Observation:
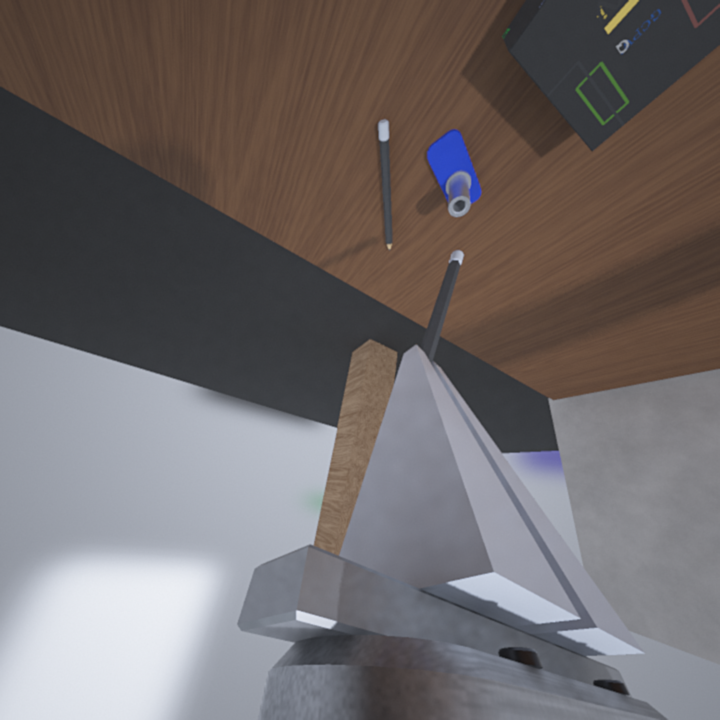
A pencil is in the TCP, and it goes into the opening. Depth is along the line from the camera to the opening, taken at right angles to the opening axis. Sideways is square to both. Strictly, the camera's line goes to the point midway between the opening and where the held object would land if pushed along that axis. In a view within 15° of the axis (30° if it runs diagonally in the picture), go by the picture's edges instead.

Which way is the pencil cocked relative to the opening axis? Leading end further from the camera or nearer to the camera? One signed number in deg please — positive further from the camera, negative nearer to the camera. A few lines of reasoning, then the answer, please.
Leading end at [457, 254]
50 mm back along its center line: [442, 304]
If it were straight, that would be at [459, 312]
The difference has a component of 8.6 px nearer to the camera
At about 1.16 px/mm, that's 8.6 / 1.16 = 7.4 mm
Its tail end leans asin(7.4 / 50) = 9° that way, so its leading end points further from the camera
Answer: 9
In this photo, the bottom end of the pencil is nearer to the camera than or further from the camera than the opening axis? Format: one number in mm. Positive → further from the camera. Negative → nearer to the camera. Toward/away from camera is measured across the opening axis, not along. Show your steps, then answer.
Leading end at [457, 254], opening at [459, 206]
Gap along the axis ≈ 61.1 mm
Pushed straight in, it lands at [455, 202]
Its miss has a component of 4.7 px nearer to the camera
Scale that way ≈ 1.25 px/mm
Offset = 4.7 / 1.25 = 3.8 mm
Answer: -3.8
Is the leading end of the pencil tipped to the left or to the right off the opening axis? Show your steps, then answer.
Leading end at [457, 254]
50 mm back along its center line: [442, 304]
If it were straight, that would be at [459, 312]
The difference has a component of 16.9 px to the left
At about 1.86 px/mm, that's 16.9 / 1.86 = 9.1 mm
Its tail end leans asin(9.1 / 50) = 10° that way, so its leading end points to the right
Answer: Right
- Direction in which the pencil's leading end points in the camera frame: [0.37, -0.77, 0.51]
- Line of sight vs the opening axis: 31 degrees
